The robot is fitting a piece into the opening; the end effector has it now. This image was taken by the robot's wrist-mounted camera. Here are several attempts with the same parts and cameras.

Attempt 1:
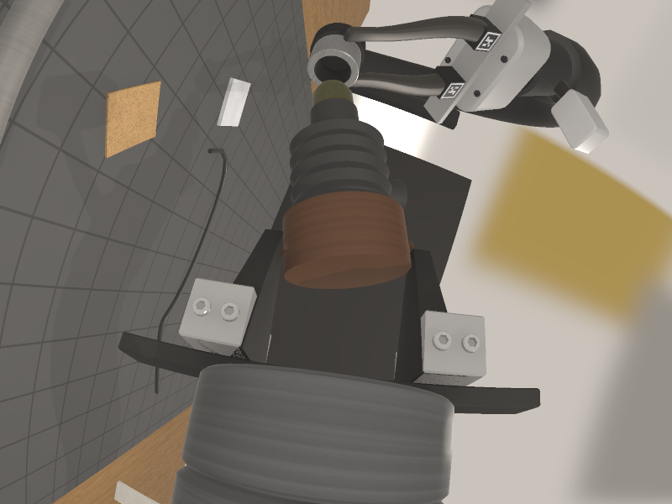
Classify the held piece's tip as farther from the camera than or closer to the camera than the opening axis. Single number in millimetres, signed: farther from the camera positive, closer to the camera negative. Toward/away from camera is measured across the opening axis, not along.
-1

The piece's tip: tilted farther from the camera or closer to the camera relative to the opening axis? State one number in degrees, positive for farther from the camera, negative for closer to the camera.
-6

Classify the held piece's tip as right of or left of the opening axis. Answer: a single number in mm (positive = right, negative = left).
2

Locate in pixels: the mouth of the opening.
[332, 71]

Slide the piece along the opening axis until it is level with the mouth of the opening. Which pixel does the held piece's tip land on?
[336, 70]

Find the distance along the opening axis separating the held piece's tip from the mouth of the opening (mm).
16

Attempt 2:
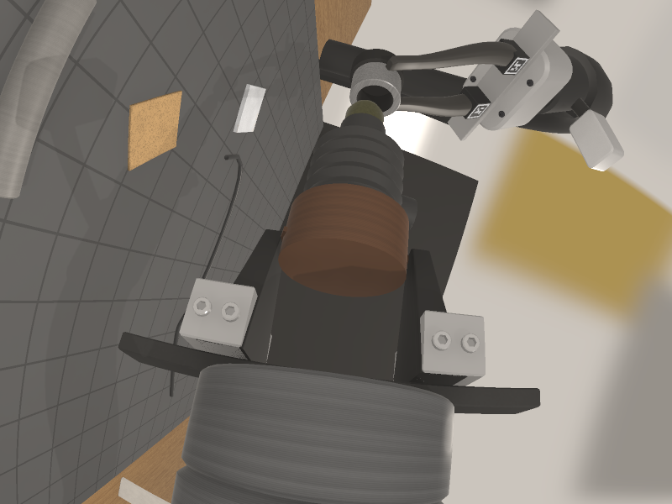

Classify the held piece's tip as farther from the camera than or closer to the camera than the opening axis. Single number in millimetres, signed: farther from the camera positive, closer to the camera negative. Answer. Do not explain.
0

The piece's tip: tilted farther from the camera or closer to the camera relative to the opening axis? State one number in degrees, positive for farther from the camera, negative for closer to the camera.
2

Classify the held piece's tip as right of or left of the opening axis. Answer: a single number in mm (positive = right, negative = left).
-4

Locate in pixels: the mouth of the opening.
[374, 99]

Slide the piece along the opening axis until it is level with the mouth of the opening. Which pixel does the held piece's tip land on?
[367, 99]

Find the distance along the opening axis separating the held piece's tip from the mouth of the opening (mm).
9

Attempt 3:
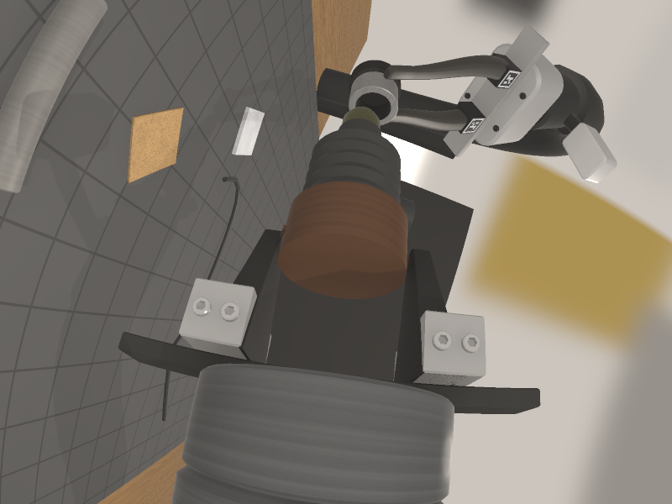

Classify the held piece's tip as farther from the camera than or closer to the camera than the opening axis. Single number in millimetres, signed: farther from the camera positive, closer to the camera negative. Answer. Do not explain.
0

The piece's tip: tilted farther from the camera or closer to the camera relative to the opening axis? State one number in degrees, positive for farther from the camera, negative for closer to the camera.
0

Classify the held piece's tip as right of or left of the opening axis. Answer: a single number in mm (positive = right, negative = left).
-5

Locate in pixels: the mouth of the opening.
[373, 107]

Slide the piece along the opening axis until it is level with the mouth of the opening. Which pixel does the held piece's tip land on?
[363, 105]

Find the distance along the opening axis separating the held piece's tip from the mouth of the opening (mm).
11

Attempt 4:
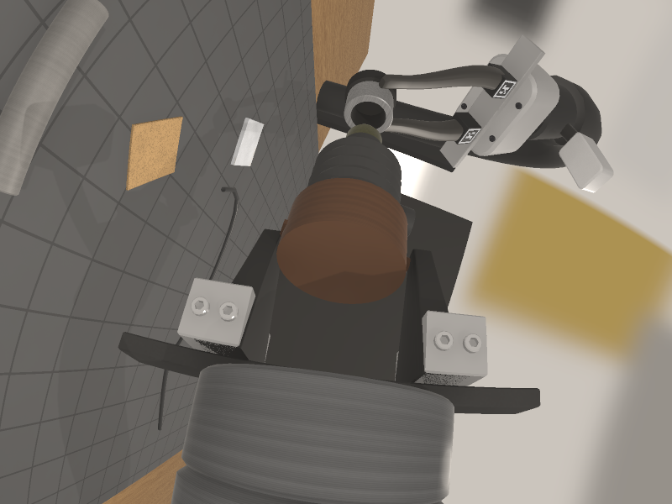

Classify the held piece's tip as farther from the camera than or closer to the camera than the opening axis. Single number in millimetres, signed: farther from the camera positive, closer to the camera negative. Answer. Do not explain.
6

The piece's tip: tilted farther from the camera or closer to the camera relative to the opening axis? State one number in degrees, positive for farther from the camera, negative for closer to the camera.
6

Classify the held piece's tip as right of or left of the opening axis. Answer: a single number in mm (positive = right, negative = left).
-1

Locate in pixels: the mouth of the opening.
[368, 116]

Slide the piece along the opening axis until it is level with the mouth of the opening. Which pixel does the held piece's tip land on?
[366, 124]

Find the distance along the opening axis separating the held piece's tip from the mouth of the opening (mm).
9
